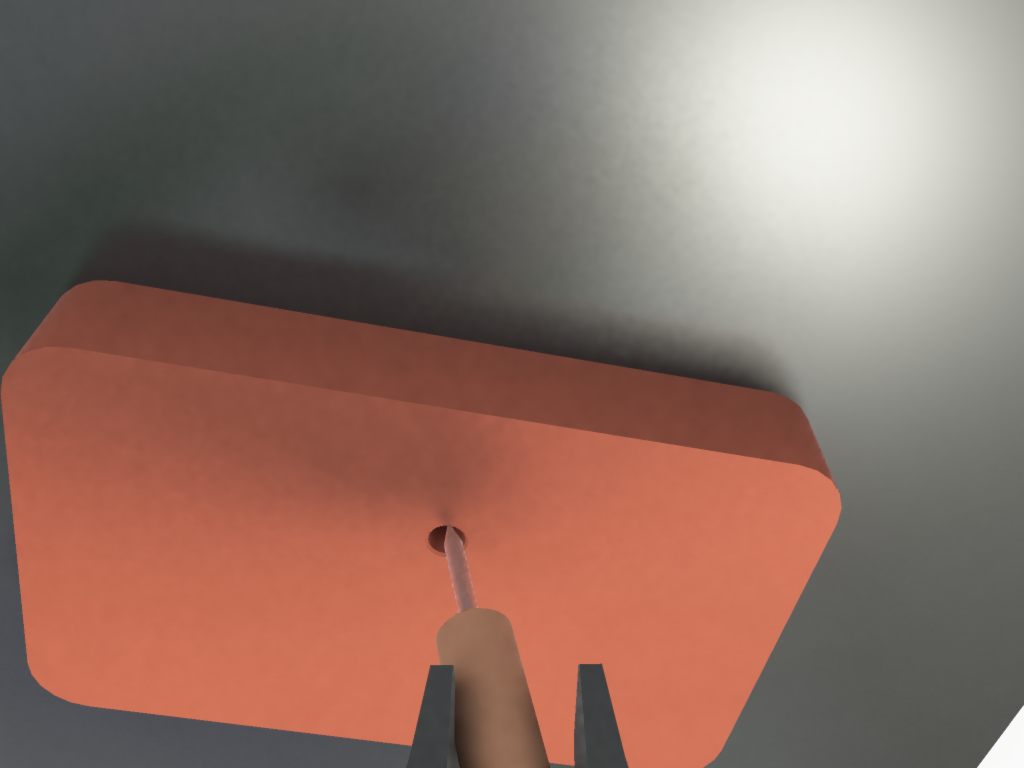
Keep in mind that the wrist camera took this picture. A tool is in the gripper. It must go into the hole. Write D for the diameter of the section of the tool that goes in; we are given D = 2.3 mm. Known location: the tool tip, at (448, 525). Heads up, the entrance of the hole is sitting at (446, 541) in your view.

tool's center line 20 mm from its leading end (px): (477, 650)
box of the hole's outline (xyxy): [428, 527, 465, 555]
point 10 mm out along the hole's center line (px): (442, 600)
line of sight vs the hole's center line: 43 degrees
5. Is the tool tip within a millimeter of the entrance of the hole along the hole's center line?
yes
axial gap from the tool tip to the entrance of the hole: 0.2 mm
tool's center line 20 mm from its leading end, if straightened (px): (439, 650)
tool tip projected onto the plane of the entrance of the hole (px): (448, 524)
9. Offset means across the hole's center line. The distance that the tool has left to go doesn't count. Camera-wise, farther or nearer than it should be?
Nearer
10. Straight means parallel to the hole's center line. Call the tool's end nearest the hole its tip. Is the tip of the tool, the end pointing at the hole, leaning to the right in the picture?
No
